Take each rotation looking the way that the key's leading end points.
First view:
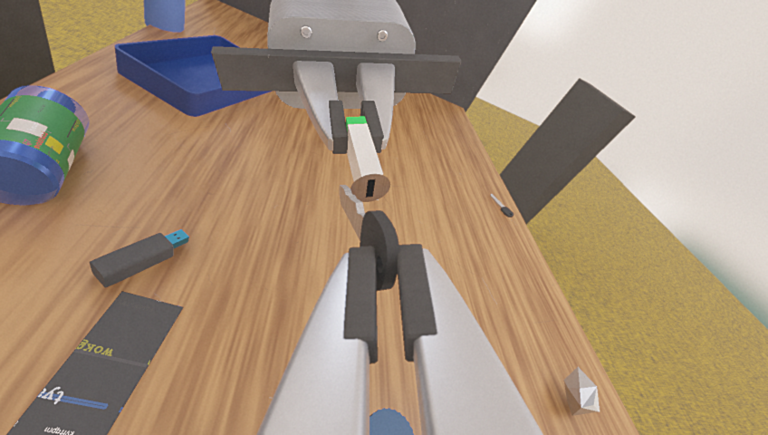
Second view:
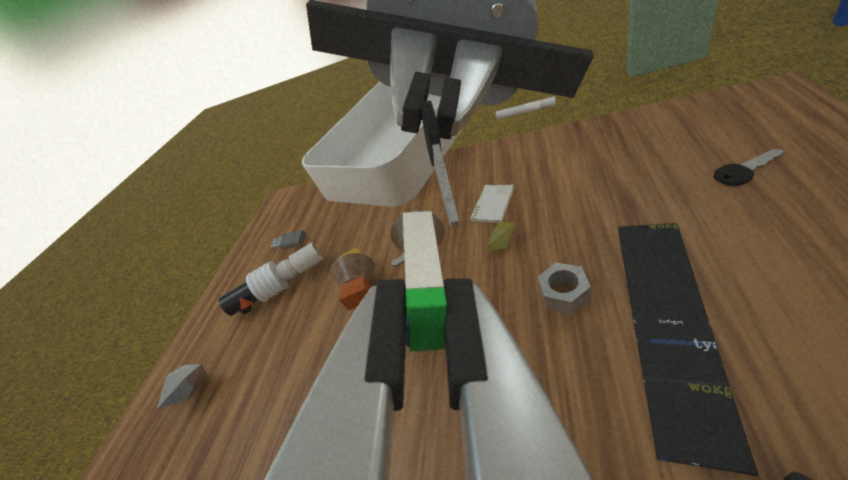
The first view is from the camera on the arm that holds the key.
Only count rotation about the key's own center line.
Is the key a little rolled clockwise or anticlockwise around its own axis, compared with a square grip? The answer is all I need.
clockwise
